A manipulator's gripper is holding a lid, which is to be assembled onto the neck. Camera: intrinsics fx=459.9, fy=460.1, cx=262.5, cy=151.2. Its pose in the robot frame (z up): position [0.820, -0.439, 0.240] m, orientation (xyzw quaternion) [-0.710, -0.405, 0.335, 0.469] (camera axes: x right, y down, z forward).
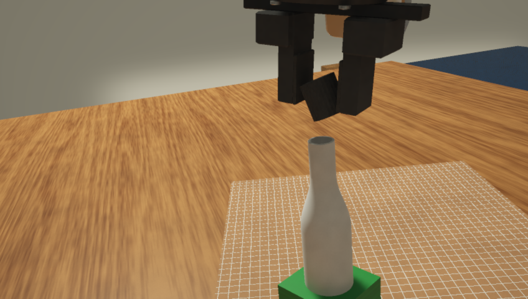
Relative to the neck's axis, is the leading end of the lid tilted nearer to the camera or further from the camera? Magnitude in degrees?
9° nearer

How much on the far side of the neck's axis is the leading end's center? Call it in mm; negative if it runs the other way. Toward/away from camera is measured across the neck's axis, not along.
4

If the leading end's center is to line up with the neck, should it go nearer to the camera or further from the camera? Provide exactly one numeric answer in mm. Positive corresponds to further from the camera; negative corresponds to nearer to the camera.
-4

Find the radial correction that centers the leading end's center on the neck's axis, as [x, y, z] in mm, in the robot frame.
[0.2, -6.9, 0.0]

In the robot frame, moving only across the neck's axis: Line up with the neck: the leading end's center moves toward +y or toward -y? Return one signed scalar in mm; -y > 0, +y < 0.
7

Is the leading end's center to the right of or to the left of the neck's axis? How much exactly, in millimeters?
6 mm right

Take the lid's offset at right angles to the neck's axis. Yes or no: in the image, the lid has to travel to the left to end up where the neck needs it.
Yes

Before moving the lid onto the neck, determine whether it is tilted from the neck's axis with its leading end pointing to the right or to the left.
Right

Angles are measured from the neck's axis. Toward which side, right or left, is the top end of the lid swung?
left
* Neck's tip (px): (321, 140)
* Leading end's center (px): (330, 114)
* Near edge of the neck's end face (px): (321, 144)
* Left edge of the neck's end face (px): (307, 140)
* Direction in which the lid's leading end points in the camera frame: [0.40, 0.91, 0.13]
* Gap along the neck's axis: 12 mm
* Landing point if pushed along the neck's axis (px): (331, 137)
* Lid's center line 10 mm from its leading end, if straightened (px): (330, 95)
